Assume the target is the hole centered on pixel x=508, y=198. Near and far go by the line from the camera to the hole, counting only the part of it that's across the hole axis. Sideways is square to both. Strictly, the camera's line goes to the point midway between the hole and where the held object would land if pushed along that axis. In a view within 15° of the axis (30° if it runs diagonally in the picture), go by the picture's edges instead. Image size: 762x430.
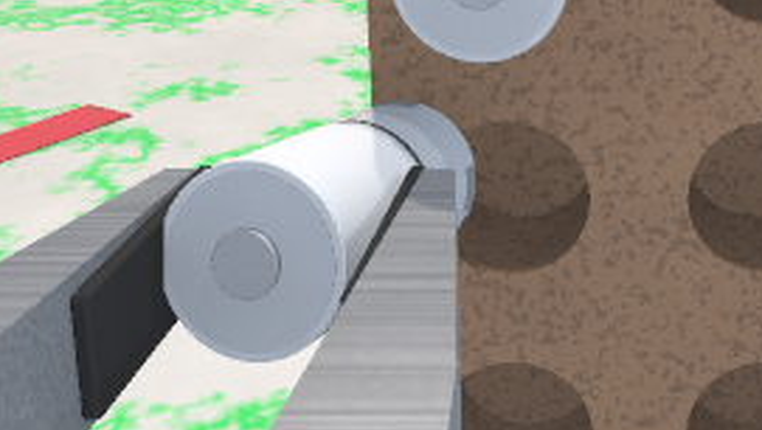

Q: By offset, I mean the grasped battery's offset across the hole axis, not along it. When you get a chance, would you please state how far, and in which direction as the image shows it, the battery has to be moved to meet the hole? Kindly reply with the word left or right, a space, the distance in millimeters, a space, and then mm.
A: right 18.0 mm
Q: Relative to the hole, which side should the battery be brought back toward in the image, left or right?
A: Right
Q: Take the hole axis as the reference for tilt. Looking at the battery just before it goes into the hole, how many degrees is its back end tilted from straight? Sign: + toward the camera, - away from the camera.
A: +6°
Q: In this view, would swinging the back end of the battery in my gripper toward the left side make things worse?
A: Yes
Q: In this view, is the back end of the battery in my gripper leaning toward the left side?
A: Yes
